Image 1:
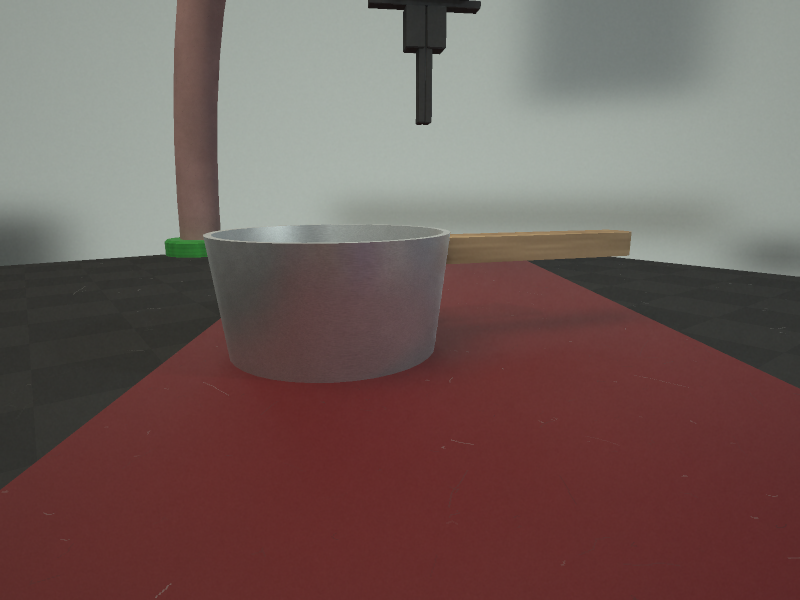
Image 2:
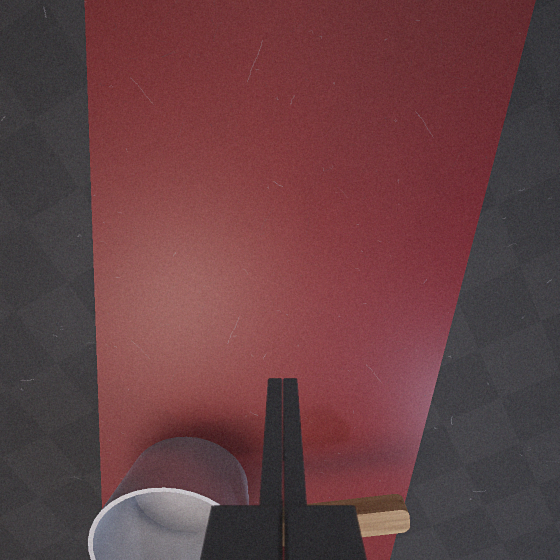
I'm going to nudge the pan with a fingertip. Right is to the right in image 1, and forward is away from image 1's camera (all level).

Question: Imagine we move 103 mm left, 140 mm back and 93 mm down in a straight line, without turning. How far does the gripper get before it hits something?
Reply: All the way
